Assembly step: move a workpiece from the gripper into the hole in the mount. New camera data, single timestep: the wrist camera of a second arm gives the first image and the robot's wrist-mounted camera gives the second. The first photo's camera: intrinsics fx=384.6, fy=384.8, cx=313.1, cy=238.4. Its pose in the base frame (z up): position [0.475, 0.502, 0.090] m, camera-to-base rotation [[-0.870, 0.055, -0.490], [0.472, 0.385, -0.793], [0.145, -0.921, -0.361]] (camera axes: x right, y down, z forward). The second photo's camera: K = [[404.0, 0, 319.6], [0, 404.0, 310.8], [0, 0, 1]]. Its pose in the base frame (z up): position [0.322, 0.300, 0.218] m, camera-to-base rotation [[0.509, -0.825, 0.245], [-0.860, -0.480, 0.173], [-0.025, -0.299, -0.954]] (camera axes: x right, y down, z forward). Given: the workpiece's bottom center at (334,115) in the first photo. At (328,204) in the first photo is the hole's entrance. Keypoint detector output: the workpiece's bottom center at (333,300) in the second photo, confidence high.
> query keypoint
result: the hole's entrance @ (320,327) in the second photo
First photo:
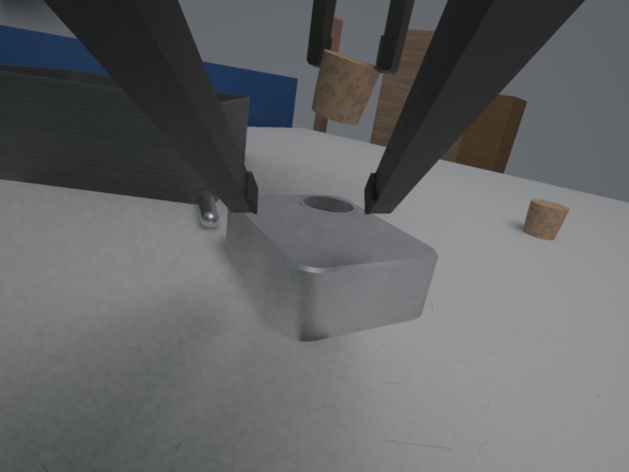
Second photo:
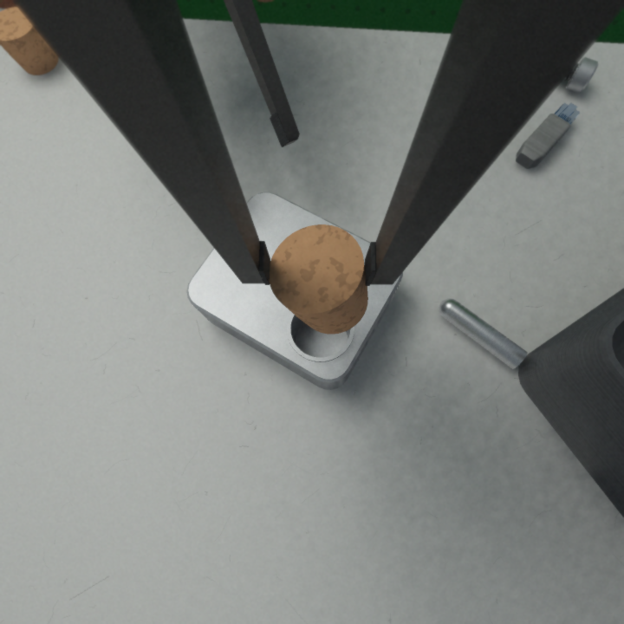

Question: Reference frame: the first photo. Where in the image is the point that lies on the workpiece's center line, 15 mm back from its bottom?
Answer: (344,86)
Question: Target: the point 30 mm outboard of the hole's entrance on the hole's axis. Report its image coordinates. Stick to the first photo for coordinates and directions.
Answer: (337,149)
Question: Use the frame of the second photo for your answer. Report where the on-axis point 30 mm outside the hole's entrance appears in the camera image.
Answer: (318,308)
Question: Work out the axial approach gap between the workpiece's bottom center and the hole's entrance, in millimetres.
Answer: 46.2
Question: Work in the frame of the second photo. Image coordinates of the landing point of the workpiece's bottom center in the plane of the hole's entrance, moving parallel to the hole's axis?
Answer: (332,332)
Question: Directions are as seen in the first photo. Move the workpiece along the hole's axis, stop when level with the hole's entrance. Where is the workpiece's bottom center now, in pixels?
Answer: (321,200)
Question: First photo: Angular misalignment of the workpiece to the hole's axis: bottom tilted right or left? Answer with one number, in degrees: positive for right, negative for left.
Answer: -9.3
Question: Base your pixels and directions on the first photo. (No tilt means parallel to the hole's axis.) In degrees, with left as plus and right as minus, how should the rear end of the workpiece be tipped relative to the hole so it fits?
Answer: +9.3°
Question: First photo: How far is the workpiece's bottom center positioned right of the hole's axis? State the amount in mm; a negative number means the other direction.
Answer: -4.2
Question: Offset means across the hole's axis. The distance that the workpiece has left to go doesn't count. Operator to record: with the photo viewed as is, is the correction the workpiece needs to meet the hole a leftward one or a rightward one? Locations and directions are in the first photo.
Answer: Rightward
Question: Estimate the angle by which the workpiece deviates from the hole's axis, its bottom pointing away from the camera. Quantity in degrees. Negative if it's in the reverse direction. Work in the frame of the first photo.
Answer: +7.9
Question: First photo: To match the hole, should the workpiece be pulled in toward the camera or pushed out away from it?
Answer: Pulled in
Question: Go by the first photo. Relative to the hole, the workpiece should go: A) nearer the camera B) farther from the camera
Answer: A
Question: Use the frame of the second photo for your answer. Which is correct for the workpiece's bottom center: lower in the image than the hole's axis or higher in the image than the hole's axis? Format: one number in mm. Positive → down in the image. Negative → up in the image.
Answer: +2.2
